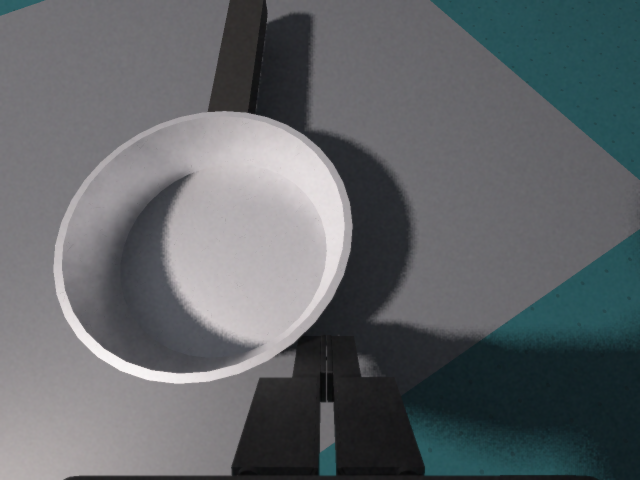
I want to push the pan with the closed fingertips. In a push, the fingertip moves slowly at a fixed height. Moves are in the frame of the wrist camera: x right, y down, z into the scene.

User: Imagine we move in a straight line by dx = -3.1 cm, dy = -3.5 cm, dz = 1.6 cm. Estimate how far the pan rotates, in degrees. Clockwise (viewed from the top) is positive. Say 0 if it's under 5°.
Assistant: 0

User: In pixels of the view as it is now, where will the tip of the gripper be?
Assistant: (261, 264)

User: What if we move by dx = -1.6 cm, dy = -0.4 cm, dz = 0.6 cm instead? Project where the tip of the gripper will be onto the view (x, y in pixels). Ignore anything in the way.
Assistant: (290, 335)

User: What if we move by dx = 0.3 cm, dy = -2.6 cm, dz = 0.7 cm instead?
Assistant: (333, 286)
